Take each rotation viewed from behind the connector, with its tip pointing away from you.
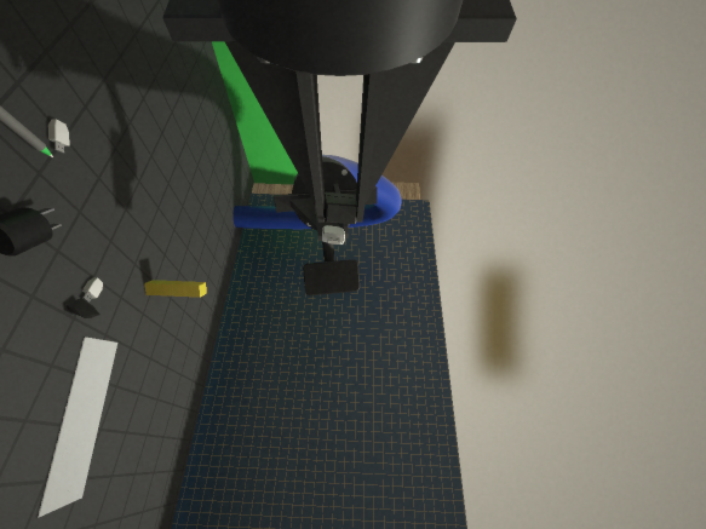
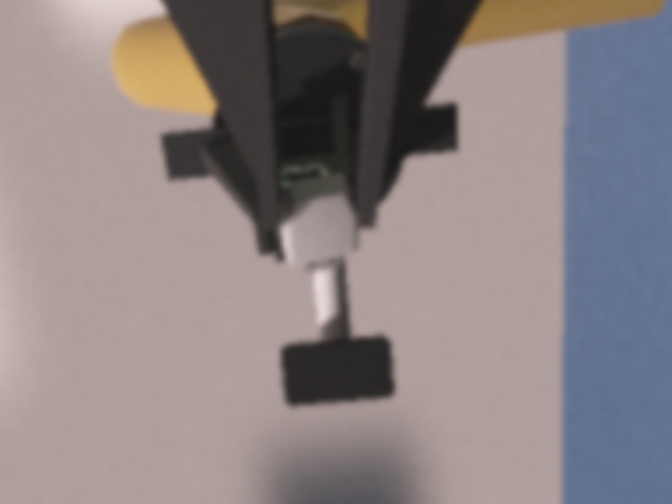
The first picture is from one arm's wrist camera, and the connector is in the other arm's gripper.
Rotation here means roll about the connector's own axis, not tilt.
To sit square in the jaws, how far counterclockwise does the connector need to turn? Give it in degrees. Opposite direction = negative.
-12
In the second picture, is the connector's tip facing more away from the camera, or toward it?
Away
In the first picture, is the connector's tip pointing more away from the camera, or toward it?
Toward
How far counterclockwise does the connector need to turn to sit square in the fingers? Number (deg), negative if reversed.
-12
